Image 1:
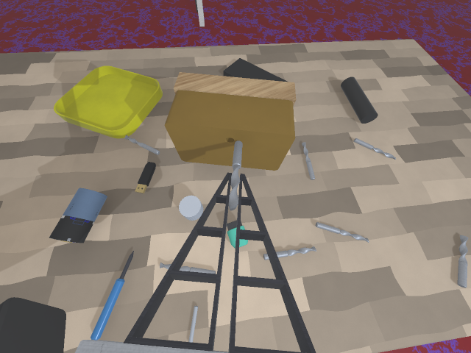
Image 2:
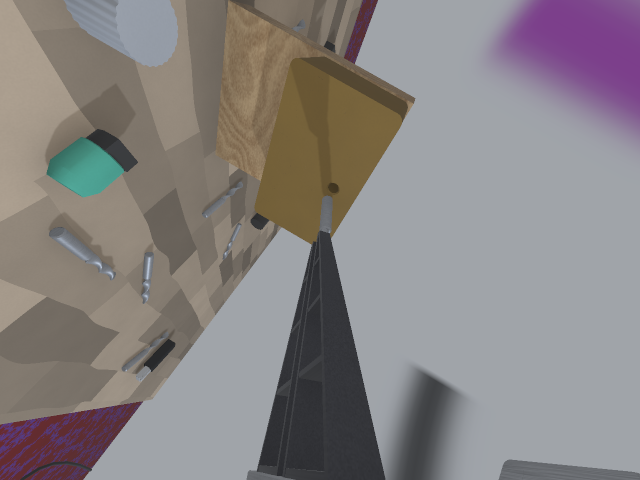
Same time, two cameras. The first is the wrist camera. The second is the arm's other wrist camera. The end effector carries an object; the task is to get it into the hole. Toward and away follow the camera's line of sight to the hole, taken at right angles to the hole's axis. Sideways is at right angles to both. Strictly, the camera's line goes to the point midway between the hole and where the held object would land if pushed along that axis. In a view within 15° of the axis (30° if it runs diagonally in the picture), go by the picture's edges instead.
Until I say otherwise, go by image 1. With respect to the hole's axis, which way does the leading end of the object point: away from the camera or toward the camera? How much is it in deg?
Away, 18.4°

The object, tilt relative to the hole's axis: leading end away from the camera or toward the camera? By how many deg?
Away, 18.4°
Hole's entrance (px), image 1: (230, 140)
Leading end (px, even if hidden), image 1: (238, 143)
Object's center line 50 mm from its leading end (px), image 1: (234, 186)
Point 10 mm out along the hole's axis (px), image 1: (228, 150)
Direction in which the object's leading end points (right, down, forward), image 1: [0.06, -0.71, 0.71]
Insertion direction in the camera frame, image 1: [0.10, -0.89, 0.44]
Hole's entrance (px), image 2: (333, 188)
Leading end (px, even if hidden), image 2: (327, 199)
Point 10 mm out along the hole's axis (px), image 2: (328, 195)
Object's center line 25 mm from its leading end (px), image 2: (325, 225)
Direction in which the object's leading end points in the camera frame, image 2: [0.06, -0.71, 0.71]
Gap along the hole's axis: 2.1 mm
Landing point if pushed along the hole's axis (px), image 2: (328, 197)
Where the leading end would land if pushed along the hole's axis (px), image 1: (238, 141)
